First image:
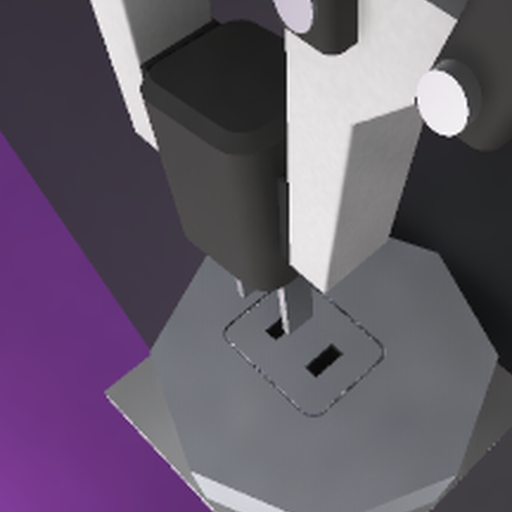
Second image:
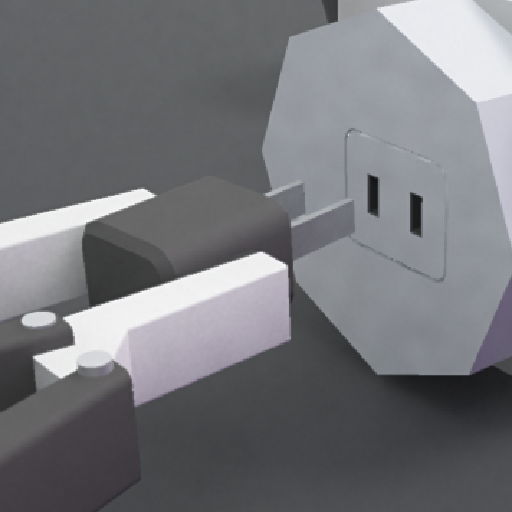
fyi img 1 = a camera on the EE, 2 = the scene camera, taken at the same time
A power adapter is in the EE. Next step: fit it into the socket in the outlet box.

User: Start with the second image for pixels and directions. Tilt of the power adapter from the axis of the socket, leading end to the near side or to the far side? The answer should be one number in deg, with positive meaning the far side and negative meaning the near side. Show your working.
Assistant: If it were straight, the power adapter would be seen about 56° from end-on
It's seen about 50° from end-on
Its rear end leans 56 - 50 = 6° to the near side, so its leading end points to the far side
So: 6

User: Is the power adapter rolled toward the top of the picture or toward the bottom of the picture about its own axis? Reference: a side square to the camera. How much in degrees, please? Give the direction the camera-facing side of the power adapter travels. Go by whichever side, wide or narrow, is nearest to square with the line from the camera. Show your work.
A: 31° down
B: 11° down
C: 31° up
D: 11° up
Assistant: Across its leading end, its midline runs from (327, 189) to (328, 221)
Square to the camera, that would run from (320, 189) to (334, 221)
So it's rolled about 31° toward the bottom of the picture
So: A

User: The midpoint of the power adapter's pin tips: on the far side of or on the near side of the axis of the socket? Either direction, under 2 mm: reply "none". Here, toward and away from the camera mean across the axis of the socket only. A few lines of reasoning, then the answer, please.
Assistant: The second image: leading end at (327, 205), socket at (394, 205)
The first image: leading end at (276, 306), socket at (303, 342)
Let g be the gap along the axis, d the offset away from the second image's camera, and s the offset downward in the second image
s ≈ -3.7 mm
In the second image it looks 11.5 mm out along the axis: 0.8 g + 0.6 d + 0.01 s = 11.5
In the first image it looks -5.4 mm across the axis (right is positive): 0.95 d + 0.3 s = -5.4
Solving: g = 17.8 mm, d = -4.5 mm
So: near side

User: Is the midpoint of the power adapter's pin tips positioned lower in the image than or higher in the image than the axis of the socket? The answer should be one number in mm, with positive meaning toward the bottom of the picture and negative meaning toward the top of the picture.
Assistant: -3.7

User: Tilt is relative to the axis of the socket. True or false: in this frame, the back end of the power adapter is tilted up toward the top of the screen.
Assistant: False

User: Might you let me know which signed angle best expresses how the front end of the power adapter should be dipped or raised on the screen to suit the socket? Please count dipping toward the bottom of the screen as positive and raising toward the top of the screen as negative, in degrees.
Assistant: +5°

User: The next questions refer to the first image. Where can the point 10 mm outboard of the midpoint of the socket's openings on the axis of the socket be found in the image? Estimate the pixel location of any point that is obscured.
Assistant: (304, 318)

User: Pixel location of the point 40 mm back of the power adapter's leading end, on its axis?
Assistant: (246, 115)

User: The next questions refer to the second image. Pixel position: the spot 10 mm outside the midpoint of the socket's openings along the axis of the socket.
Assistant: (353, 217)

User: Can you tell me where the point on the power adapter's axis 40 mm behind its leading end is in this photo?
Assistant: (153, 281)

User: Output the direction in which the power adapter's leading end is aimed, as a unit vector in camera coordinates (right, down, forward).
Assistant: [0.64, -0.34, 0.69]

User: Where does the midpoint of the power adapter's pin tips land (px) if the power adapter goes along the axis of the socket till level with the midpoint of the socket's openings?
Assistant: (402, 182)

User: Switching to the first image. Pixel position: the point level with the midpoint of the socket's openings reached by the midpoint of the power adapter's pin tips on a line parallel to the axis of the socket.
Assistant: (279, 350)

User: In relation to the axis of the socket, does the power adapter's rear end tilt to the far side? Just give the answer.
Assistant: yes

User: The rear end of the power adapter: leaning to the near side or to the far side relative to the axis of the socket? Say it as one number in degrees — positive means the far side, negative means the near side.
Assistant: 7
